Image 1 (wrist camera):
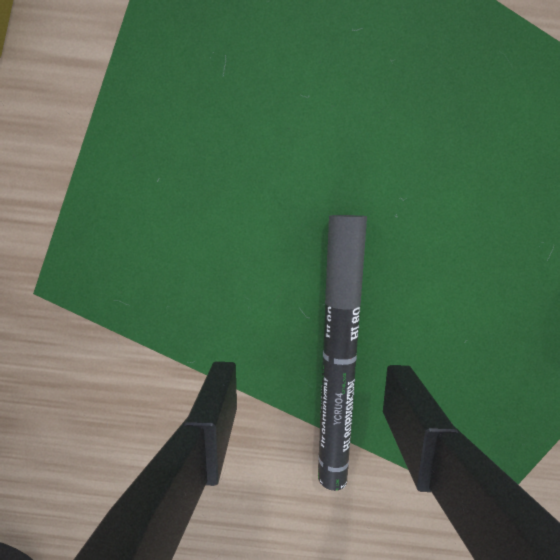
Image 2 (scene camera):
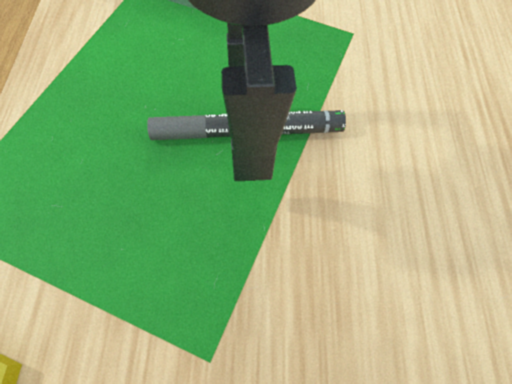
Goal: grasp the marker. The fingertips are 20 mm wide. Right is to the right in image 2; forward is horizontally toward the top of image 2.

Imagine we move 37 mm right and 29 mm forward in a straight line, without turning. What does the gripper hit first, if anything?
Nothing
